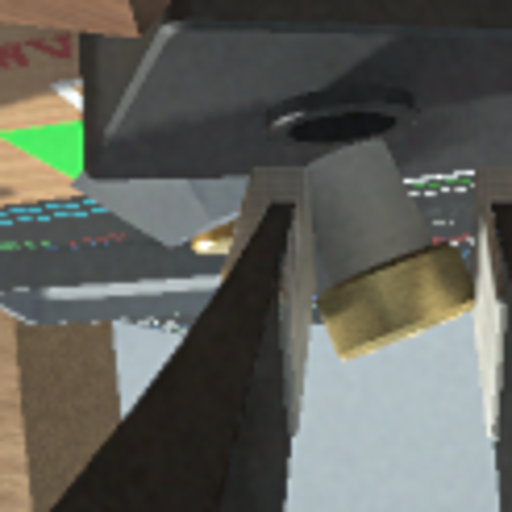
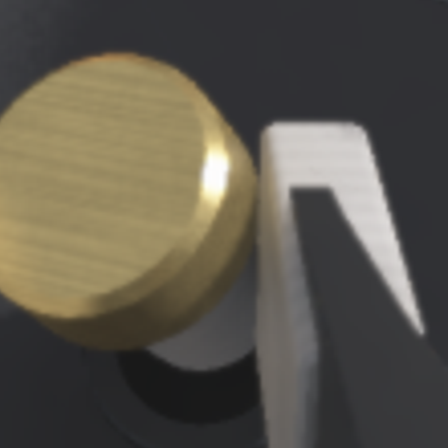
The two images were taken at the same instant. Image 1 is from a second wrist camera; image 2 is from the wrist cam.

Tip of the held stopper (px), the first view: (340, 160)
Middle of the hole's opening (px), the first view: (342, 128)
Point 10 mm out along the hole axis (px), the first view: (350, 200)
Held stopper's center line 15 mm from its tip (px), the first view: (381, 261)
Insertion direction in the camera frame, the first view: [-0.13, -0.95, 0.28]
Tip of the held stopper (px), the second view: (207, 294)
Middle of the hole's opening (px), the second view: (201, 337)
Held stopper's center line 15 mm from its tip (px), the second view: (141, 229)
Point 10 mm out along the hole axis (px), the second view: (191, 298)
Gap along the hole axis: 4 mm
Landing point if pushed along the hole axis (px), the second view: (210, 309)
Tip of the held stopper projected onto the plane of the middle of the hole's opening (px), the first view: (337, 133)

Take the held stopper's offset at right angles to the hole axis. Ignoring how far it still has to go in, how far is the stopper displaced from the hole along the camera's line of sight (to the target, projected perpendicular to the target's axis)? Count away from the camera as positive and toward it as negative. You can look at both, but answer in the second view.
+2 mm

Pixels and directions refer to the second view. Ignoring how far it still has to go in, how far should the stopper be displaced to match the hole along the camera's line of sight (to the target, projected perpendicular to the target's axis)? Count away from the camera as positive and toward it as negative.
-2 mm

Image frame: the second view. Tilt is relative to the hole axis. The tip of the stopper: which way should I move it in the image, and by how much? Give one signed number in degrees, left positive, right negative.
14°

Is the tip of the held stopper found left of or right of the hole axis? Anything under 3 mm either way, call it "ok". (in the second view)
ok

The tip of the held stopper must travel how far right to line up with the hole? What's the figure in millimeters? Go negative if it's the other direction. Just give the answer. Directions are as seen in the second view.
-1

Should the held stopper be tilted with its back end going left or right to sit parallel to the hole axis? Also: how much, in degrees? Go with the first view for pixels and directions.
15° left

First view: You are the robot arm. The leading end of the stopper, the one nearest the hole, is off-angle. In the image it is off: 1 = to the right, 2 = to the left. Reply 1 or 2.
2

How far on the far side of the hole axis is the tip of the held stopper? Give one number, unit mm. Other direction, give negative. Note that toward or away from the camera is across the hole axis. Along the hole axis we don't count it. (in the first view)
3

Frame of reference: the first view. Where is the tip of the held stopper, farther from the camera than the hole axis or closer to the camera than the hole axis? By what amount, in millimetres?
3 mm farther

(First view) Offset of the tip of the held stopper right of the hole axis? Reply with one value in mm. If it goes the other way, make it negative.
-1

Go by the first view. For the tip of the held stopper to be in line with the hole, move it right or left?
Right
